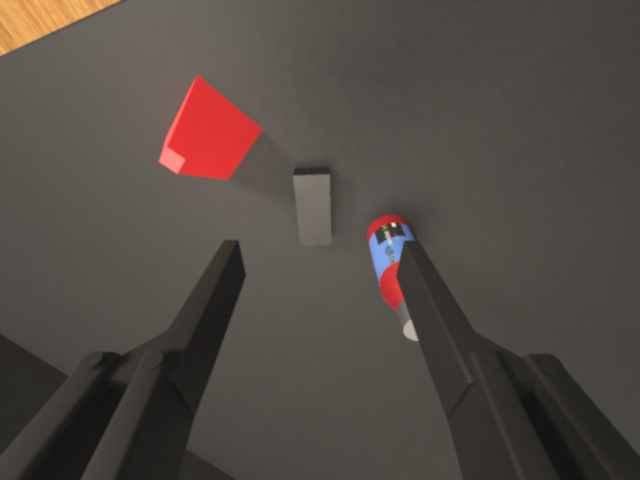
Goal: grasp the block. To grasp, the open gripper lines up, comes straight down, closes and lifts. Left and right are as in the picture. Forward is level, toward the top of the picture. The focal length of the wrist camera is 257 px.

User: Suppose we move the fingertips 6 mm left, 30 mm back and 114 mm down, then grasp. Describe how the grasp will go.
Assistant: It's held firmly, and lifts cleanly.

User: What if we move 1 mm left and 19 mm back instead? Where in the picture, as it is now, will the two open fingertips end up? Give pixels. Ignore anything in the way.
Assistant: (247, 290) and (391, 290)

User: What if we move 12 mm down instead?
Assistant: (248, 243) and (393, 244)

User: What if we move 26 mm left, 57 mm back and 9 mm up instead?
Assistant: (208, 349) and (337, 350)

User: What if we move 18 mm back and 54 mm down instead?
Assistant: (267, 228) and (374, 229)

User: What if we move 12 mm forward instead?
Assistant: (237, 237) and (404, 237)

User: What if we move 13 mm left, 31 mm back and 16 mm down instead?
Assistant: (236, 283) and (360, 284)

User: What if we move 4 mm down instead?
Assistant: (244, 254) and (397, 254)
